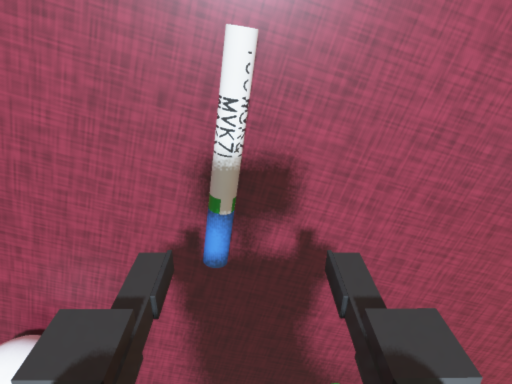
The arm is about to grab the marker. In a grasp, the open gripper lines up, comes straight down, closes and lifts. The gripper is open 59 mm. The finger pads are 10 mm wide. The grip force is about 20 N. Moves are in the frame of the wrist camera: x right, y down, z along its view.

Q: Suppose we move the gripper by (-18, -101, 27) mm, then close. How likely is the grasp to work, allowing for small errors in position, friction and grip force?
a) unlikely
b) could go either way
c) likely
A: b

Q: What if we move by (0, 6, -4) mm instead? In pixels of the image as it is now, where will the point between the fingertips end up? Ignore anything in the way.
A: (249, 276)

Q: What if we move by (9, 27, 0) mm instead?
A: (272, 328)

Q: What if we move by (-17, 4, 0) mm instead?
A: (205, 270)

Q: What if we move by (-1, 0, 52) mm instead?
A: (249, 240)

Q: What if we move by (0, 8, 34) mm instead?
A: (251, 262)

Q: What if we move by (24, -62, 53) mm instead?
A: (294, 126)

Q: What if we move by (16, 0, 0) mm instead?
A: (291, 259)

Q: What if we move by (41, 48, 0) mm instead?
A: (354, 382)
